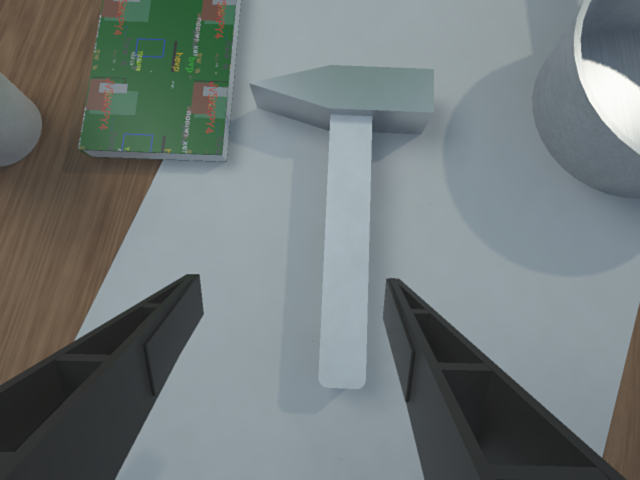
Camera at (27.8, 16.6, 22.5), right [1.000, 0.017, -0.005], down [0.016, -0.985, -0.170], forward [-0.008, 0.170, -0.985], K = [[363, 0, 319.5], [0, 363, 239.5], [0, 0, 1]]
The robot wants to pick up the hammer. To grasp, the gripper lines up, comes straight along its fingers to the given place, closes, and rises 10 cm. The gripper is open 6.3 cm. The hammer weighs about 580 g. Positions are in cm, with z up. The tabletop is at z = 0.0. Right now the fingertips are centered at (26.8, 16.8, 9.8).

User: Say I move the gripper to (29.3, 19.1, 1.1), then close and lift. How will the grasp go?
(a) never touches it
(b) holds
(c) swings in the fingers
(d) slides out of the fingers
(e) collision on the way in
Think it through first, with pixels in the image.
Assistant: Open fingertips: (293, 258) and (400, 261)
Their height above the table: 1.1 cm
Way in: clear.
The fingers overlap it by 1.7 cm from their tips.
Width at the pads: 2.5 cm
Once gripped, the pads press on it head-on.
Weight: about 580 g
Center of mass: (356, 112)
That's more twist than the pads can resist.
Answer: c
